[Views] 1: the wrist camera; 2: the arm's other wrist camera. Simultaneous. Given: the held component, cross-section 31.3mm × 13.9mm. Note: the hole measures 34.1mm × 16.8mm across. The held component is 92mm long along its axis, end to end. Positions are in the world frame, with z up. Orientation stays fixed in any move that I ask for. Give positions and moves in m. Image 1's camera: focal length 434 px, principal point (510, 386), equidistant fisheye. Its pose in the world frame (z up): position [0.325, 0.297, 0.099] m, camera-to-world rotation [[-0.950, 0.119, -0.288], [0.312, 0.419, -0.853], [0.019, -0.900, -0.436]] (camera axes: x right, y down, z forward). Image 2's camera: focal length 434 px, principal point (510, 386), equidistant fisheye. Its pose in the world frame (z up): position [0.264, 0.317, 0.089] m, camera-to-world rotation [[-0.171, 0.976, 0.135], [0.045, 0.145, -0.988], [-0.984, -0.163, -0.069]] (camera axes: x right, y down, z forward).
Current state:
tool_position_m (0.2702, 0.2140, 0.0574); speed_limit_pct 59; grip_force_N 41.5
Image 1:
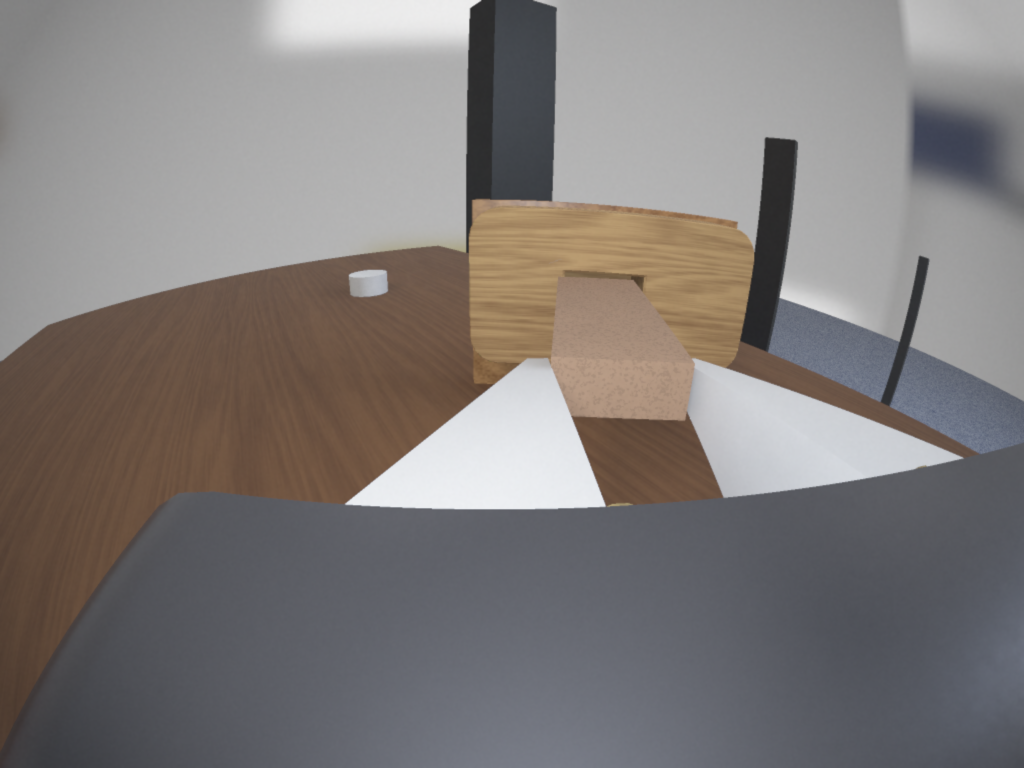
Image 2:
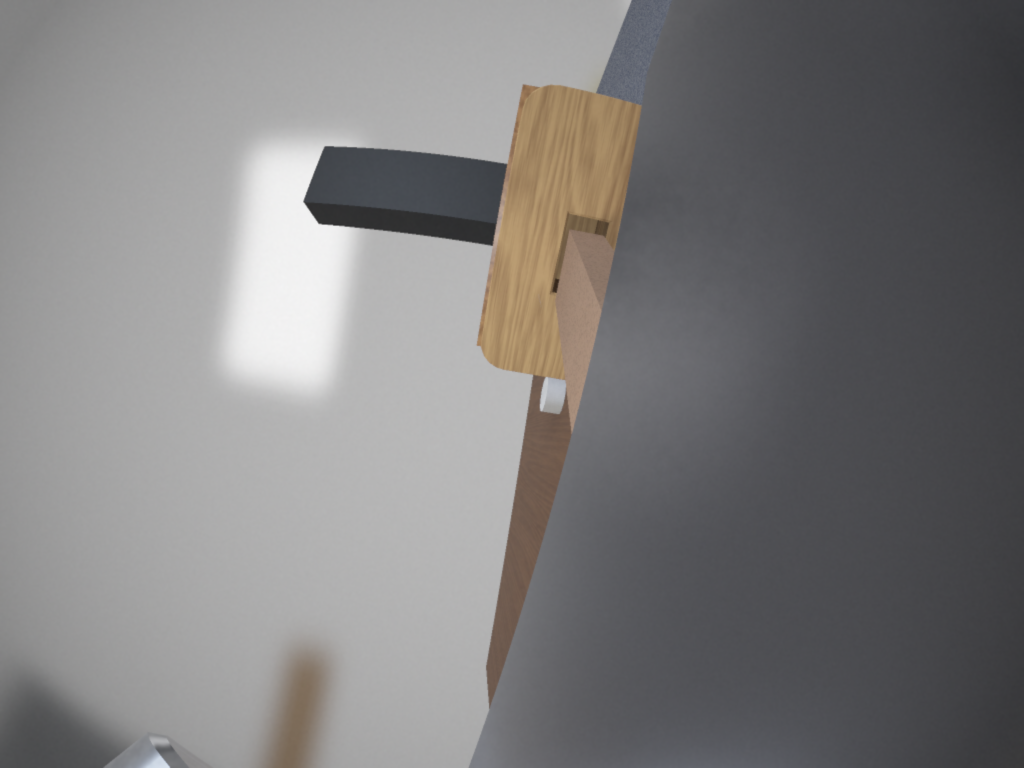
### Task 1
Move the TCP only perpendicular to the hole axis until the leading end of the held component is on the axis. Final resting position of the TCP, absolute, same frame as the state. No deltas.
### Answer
(0.2664, 0.2155, 0.0573)
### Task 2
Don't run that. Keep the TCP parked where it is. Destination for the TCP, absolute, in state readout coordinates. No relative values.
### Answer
(0.2702, 0.2140, 0.0574)
